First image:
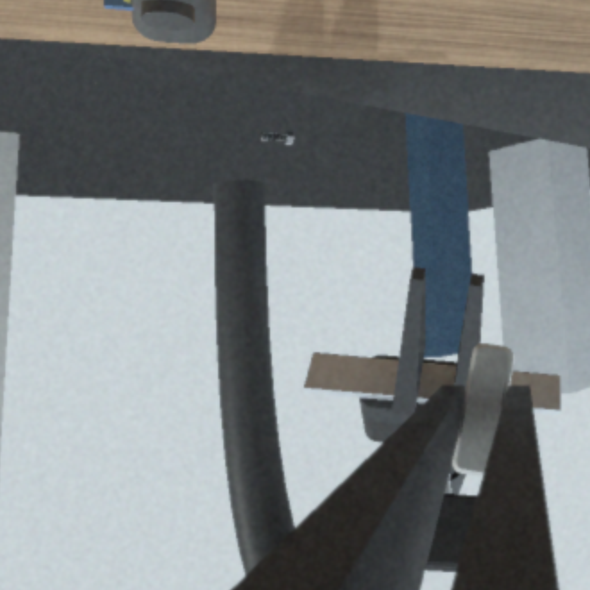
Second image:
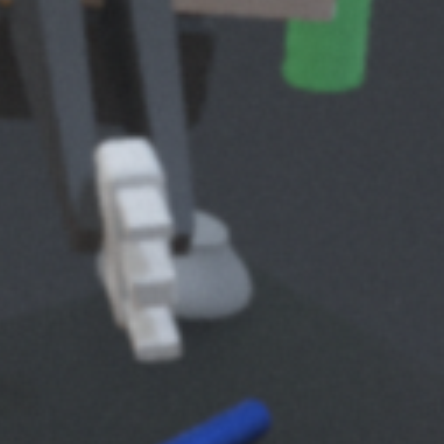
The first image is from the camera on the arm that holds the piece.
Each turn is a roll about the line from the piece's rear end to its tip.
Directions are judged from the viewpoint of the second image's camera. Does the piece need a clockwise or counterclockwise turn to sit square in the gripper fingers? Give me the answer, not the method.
clockwise

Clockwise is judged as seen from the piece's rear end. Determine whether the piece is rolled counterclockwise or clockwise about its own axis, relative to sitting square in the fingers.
clockwise

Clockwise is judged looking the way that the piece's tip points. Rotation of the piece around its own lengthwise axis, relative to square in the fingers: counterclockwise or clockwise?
clockwise
